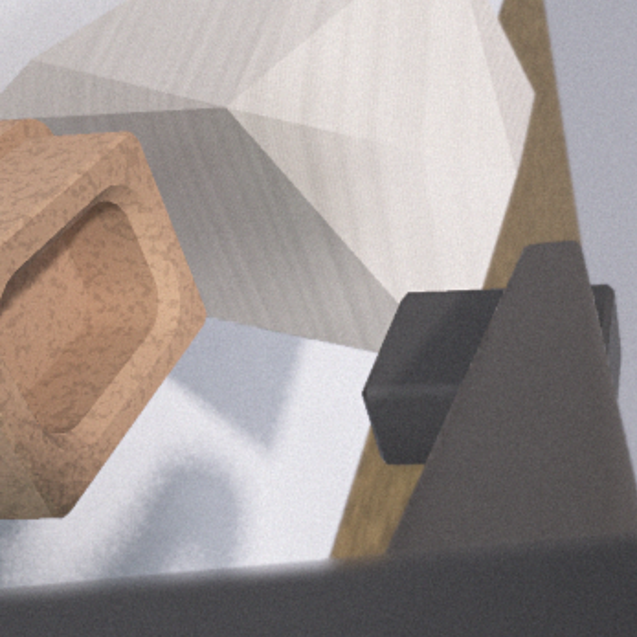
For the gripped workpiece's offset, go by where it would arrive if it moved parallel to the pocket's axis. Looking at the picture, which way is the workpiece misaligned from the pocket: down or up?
Down
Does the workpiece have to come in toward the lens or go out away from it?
in
